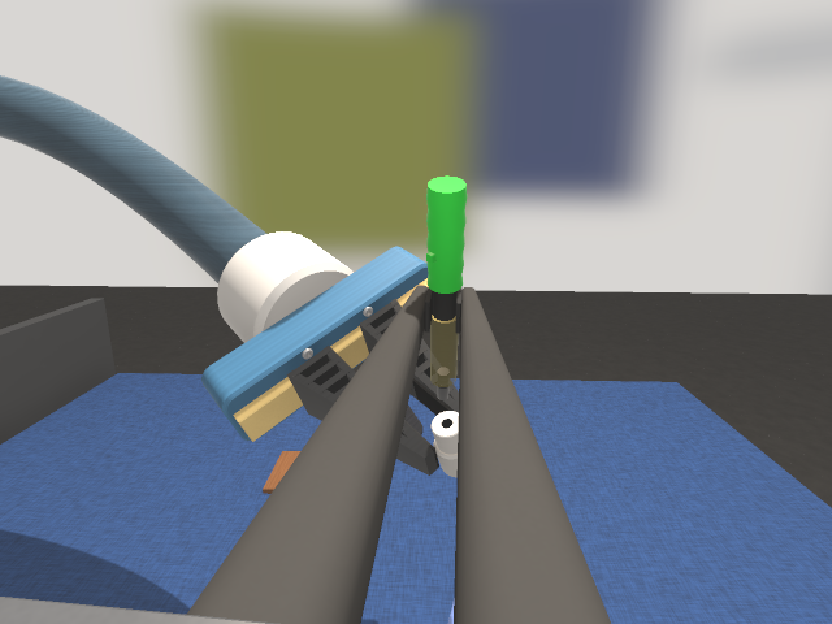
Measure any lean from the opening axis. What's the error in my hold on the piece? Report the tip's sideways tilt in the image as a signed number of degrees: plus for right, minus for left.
-13°
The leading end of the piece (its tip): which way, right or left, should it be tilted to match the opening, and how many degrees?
Right, 13°
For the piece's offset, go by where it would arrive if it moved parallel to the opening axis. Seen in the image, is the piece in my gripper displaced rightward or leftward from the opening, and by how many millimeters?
Rightward, 1.6 mm
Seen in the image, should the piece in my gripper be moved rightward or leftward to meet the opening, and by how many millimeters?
Leftward, 1.6 mm
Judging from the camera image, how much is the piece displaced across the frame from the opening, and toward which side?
1.6 mm toward the right
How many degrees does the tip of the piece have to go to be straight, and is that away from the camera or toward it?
3°, toward the camera
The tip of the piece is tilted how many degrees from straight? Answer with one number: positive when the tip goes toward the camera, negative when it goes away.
-3°
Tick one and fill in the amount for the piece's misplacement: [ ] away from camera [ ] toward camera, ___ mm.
Toward camera, 1.1 mm
